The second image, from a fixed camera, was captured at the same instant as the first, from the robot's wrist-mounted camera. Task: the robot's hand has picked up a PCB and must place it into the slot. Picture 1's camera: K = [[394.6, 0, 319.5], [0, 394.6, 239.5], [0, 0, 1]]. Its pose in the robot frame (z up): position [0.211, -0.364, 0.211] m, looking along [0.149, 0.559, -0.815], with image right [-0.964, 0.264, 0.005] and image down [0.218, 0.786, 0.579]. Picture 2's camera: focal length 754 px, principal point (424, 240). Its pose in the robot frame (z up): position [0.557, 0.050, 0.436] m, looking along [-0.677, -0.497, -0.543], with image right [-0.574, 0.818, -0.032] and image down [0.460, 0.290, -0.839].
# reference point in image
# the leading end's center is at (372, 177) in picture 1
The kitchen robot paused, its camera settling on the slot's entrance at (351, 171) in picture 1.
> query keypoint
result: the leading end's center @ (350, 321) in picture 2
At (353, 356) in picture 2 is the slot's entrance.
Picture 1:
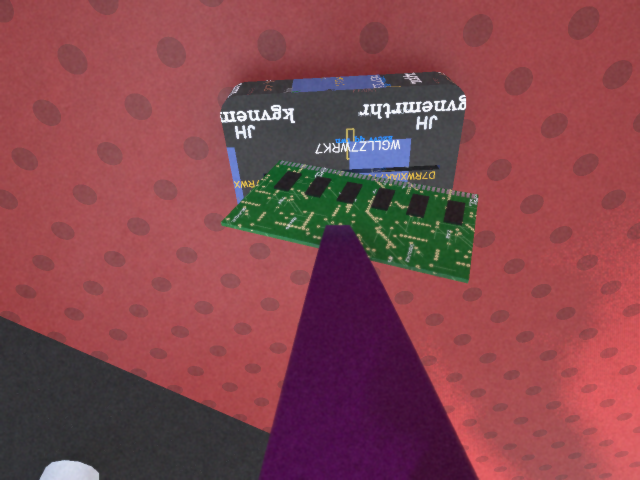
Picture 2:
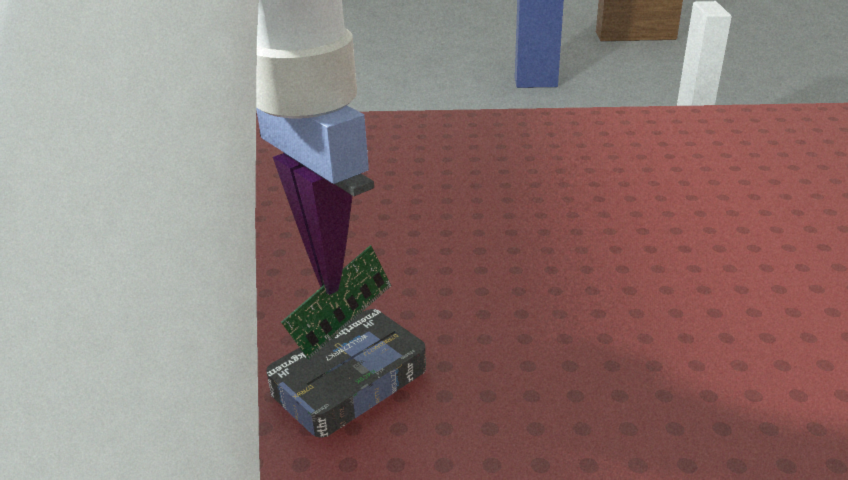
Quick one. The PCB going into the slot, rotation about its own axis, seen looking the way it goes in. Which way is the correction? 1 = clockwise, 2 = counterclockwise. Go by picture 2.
2
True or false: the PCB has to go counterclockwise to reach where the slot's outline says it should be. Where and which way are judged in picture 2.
True.
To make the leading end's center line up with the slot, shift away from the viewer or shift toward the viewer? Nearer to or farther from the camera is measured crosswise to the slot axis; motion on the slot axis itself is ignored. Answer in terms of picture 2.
toward
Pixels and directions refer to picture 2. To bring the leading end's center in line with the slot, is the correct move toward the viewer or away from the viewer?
toward
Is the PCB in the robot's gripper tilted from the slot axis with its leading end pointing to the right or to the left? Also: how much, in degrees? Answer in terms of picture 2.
15.7° right
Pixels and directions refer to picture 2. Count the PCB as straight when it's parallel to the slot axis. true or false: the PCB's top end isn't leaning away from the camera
true
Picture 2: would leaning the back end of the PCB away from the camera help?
yes
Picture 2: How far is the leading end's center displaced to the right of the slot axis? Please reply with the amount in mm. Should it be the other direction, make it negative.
1.0
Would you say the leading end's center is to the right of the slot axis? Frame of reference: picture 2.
yes
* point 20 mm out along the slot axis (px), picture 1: (353, 189)
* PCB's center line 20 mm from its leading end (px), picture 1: (359, 200)
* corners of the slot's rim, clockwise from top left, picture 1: (265, 173), (437, 165), (436, 169), (266, 177)
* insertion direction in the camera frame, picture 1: [0.00, -0.58, 0.82]
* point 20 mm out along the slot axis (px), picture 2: (351, 338)
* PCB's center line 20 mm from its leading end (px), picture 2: (342, 307)
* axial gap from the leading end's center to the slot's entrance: 26.9 mm
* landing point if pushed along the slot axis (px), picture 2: (353, 347)
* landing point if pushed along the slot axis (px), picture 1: (366, 153)
